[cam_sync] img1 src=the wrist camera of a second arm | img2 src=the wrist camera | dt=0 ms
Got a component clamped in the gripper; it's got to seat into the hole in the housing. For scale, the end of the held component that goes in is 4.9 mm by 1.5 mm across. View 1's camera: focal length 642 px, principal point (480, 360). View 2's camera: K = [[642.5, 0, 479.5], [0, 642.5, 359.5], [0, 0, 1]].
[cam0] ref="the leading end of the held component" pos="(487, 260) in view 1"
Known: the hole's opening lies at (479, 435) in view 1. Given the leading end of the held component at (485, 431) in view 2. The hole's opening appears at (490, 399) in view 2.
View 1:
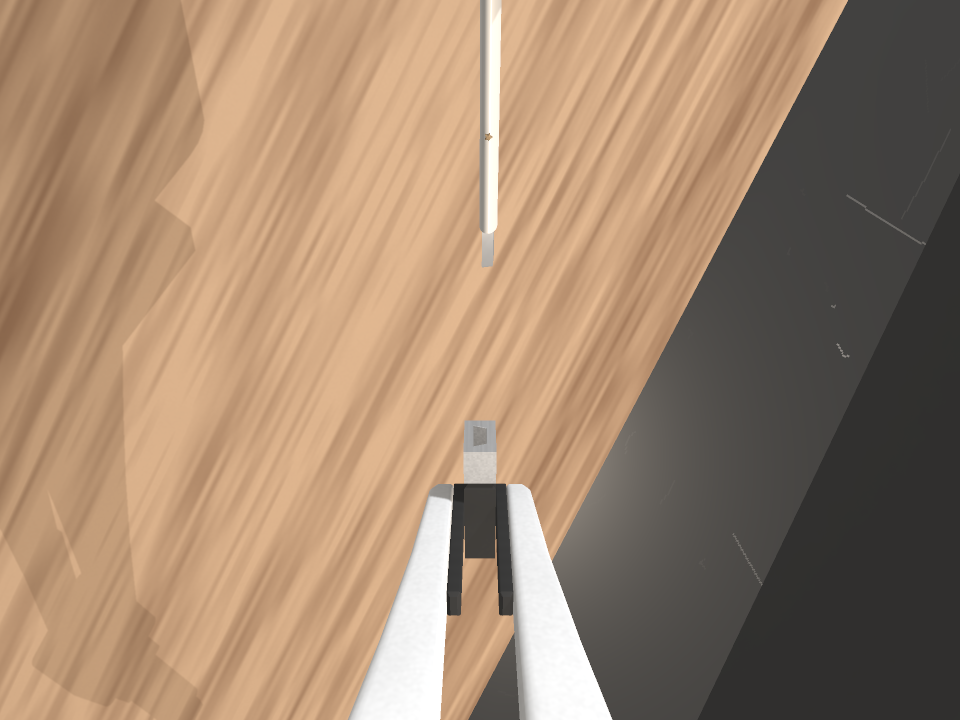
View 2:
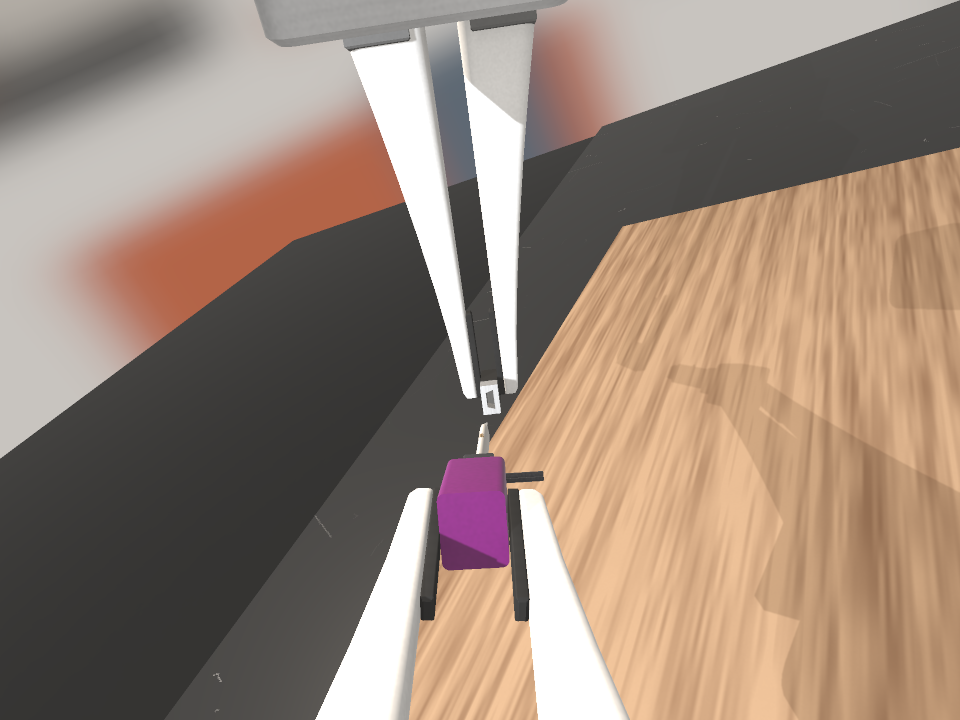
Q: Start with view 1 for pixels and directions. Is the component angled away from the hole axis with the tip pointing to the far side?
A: yes
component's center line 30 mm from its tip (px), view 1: (490, 21)
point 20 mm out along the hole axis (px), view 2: (489, 418)
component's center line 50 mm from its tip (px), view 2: (477, 499)
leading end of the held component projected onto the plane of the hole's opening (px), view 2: (486, 401)
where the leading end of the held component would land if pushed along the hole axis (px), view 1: (486, 434)

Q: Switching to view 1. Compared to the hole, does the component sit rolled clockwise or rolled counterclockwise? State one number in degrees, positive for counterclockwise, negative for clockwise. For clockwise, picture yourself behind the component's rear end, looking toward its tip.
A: -3

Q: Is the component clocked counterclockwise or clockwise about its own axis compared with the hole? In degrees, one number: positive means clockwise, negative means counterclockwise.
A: 3

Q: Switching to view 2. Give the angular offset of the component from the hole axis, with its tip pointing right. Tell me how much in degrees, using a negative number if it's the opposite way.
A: 1

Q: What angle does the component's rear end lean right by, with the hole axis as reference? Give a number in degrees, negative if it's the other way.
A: -1
